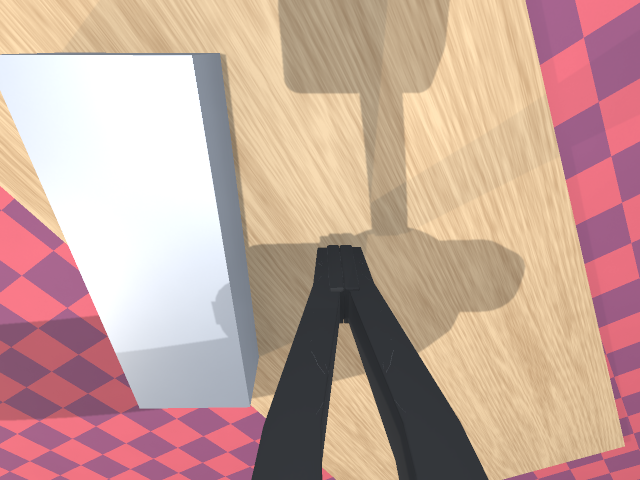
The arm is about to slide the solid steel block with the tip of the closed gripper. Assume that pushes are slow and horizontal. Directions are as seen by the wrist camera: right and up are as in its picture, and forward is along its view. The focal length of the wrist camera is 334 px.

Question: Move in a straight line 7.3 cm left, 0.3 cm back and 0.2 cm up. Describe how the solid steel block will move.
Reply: It slides along with almost no turn.

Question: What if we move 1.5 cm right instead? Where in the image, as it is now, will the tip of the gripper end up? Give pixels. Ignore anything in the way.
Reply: (370, 261)
